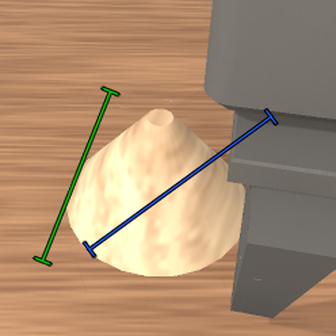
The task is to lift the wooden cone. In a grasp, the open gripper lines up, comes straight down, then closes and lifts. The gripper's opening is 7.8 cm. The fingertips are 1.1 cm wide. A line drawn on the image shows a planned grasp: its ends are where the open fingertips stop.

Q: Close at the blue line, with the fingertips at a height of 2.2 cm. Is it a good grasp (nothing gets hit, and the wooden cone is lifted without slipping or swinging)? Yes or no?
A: No
